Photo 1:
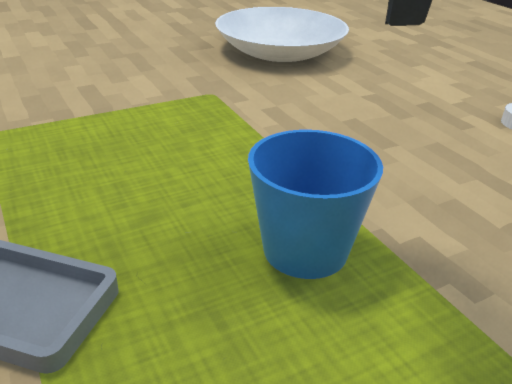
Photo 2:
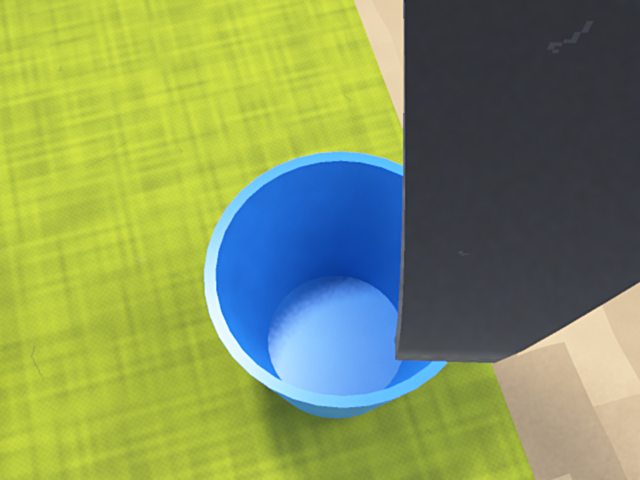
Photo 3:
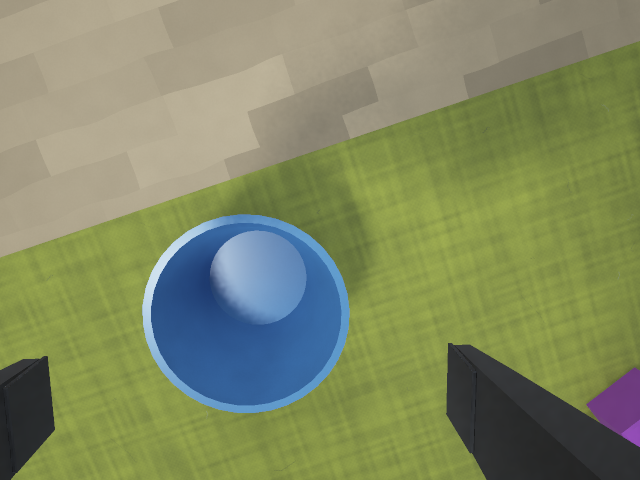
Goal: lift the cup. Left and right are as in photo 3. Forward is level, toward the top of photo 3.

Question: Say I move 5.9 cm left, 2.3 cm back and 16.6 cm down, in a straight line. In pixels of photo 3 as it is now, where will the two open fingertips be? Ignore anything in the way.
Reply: [85, 297] and [249, 293]

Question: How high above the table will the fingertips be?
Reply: 1.4 cm

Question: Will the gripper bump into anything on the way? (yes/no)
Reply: no

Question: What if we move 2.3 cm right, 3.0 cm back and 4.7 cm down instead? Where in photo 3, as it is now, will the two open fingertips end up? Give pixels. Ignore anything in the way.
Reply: [200, 415] and [470, 404]

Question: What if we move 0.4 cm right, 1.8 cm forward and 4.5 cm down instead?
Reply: [128, 269] and [417, 262]

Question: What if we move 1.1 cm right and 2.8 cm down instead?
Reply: [138, 346] and [454, 336]
